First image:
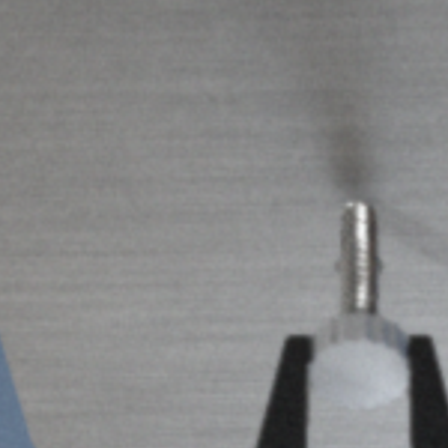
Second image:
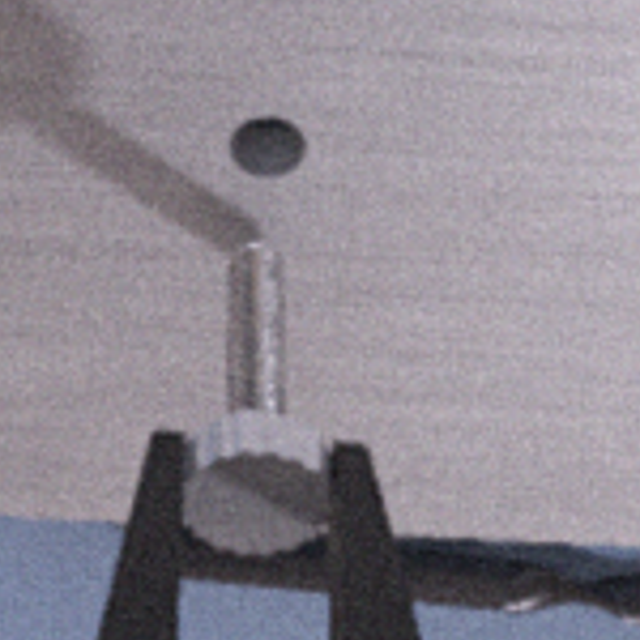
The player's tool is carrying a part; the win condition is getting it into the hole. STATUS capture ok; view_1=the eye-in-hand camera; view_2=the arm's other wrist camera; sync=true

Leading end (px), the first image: [358, 215]
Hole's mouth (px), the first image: [359, 266]
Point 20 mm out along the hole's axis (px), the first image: [359, 406]
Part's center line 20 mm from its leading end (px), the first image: [358, 357]
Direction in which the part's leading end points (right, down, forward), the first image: [0.00, -0.72, 0.70]
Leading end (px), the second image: [256, 264]
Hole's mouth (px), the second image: [267, 147]
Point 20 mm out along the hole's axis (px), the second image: [268, 355]
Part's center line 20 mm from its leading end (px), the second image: [255, 476]
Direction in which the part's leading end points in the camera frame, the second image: [0.00, -0.72, 0.70]
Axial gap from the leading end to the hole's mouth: 1.7 mm
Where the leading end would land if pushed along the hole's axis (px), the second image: [256, 248]
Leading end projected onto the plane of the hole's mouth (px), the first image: [358, 204]
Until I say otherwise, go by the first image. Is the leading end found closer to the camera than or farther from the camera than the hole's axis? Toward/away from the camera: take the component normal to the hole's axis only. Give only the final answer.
Closer
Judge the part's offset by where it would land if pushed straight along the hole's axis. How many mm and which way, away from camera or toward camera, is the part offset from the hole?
8.9 mm toward the camera.
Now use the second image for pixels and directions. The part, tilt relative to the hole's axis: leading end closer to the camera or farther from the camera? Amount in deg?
0.0°
